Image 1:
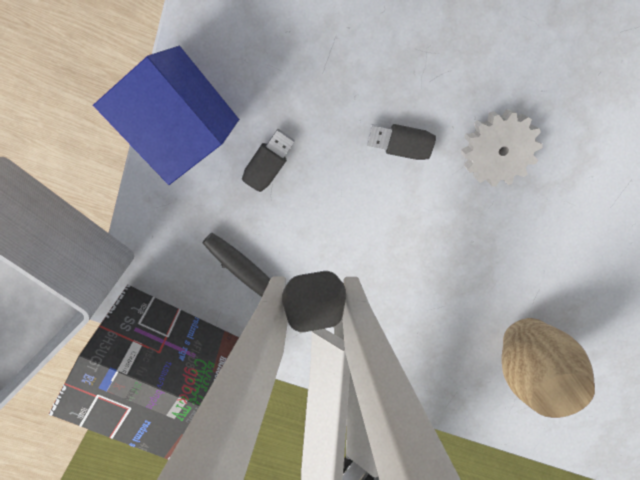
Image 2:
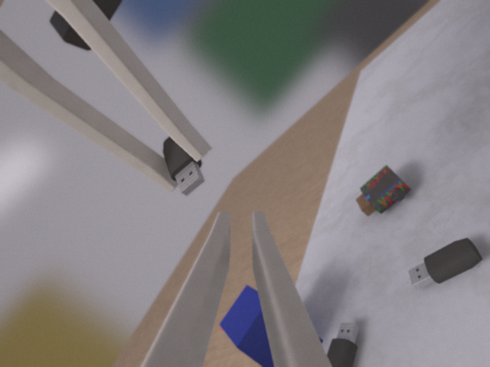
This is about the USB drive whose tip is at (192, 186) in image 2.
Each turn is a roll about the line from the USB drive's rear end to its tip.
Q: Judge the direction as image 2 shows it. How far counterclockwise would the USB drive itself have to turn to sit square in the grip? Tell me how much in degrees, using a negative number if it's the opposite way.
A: 10
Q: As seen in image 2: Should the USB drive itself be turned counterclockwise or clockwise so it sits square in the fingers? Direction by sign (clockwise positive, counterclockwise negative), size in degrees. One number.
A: -10
